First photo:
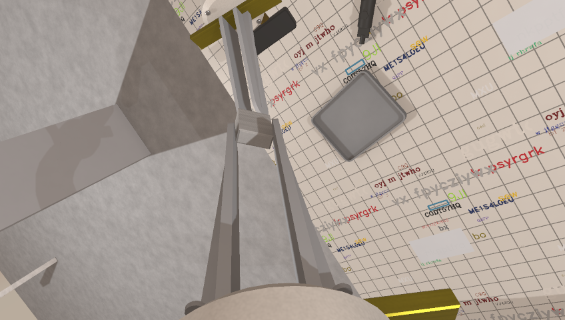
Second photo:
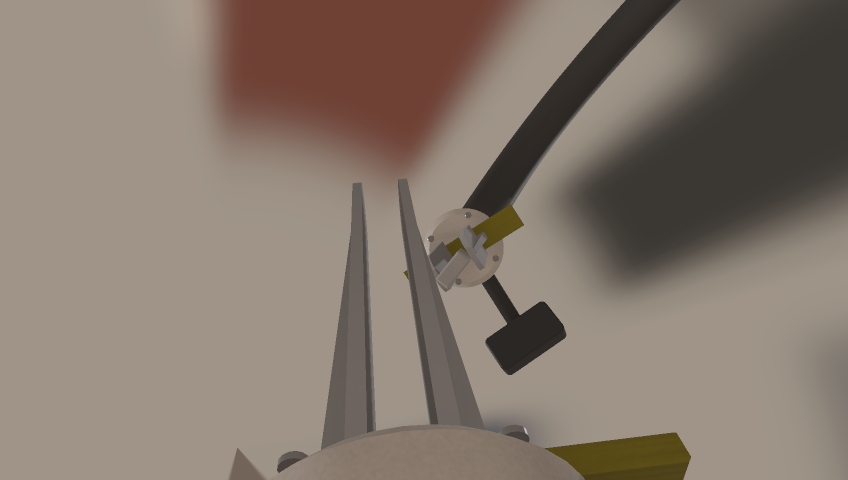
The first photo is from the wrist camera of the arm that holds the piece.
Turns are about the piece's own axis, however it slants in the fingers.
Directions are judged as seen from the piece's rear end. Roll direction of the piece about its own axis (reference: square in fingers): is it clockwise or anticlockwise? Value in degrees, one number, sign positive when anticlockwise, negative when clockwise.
-19
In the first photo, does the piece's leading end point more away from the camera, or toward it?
Away
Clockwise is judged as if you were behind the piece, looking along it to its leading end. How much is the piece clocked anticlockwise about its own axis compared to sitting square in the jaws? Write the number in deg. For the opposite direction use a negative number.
-19
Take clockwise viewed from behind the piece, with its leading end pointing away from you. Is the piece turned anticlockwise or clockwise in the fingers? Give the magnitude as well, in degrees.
Clockwise, 19 degrees
